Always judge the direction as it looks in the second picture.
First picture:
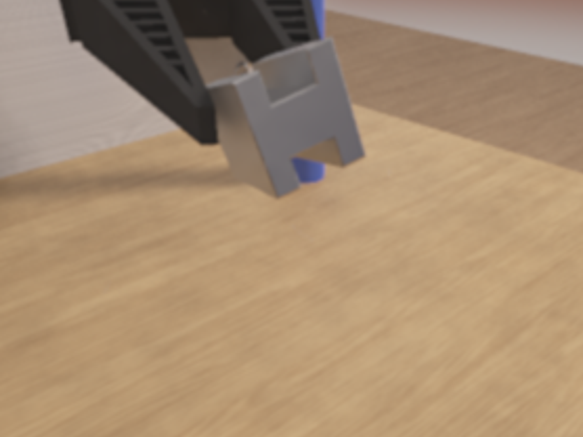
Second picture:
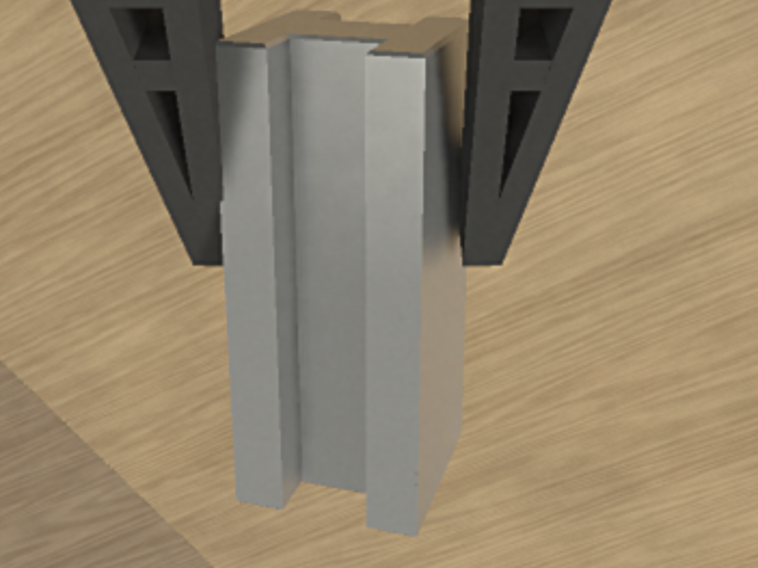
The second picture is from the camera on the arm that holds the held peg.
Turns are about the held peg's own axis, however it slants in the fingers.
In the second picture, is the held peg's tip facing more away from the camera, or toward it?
Away

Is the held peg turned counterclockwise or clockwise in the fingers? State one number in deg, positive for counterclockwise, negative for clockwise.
-18
